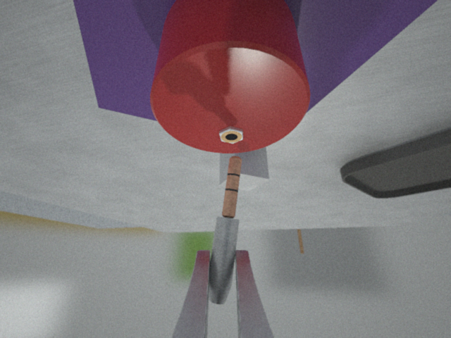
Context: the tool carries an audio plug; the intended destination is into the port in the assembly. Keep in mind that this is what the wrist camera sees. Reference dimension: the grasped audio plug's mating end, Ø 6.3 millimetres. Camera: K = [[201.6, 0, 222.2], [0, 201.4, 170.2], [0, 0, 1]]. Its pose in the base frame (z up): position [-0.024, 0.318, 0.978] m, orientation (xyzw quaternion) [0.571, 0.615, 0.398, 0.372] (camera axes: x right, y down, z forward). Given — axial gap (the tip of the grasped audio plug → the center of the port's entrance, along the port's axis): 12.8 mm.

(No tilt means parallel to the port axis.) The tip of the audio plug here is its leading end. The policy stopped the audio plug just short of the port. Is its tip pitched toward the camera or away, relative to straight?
Its tip is pitched toward the camera.
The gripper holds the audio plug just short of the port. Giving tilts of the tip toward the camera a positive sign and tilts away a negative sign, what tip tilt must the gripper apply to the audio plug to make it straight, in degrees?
-10°
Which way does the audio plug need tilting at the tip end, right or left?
Left
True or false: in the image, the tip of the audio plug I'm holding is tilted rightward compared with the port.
True
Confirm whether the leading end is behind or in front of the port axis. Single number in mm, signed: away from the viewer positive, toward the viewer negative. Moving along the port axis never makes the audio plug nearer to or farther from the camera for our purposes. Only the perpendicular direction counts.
-0.7
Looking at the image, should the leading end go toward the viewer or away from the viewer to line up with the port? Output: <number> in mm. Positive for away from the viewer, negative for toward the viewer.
+0.7
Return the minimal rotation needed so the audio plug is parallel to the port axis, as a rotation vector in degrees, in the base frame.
[-7, -11, 0]
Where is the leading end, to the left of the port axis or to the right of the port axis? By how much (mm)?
Right, 2.1 mm
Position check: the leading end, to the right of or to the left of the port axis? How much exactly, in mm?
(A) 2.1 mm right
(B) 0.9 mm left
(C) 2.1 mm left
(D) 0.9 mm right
A
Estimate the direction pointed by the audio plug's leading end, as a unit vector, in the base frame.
[-0.19, 0.12, -0.97]
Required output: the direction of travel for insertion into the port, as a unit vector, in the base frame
[0.00, 0.00, -1.00]
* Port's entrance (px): [231, 137]
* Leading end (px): [235, 157]
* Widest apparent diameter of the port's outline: 13 px
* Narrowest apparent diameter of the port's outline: 7 px
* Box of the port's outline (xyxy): [225, 133, 237, 140]
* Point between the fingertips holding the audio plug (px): [222, 251]
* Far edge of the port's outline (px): [231, 140]
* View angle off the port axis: 56°
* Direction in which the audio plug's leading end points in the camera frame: [0.14, -0.96, 0.23]
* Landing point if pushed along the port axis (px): [235, 136]
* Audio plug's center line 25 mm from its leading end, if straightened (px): [237, 206]
